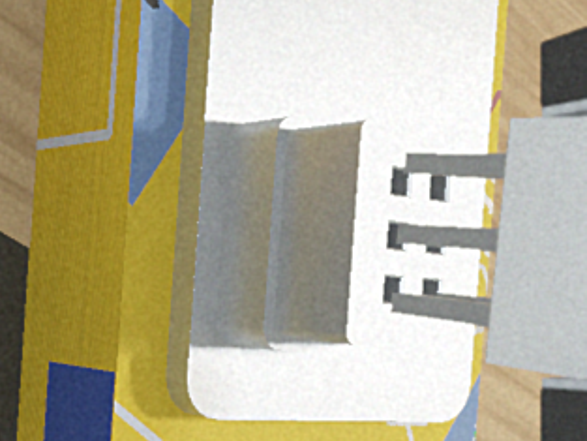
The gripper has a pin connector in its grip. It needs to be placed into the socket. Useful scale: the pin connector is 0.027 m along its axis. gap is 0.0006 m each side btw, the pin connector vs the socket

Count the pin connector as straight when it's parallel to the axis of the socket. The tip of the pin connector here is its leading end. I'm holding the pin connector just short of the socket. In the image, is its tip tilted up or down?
Up

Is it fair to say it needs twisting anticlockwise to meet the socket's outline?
No

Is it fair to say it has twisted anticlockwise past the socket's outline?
Yes
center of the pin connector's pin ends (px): [427, 234]

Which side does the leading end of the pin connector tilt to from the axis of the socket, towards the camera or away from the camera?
towards

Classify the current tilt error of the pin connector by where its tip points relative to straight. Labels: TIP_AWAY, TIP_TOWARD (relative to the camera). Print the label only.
TIP_TOWARD

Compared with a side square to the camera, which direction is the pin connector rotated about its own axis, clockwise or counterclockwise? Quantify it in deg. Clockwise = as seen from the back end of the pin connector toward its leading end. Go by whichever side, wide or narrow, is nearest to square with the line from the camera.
1 deg counterclockwise
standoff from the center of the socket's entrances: 29 mm
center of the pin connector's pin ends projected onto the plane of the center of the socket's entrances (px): [261, 236]
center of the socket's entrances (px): [417, 237]

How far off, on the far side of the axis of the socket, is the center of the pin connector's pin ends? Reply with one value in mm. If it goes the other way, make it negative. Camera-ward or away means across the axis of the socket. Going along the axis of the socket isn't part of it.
-30

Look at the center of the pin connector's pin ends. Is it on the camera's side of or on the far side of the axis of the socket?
camera's side
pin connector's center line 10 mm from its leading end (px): [503, 240]

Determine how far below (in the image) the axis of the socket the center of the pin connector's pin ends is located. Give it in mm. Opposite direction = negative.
0
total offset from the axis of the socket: 30 mm
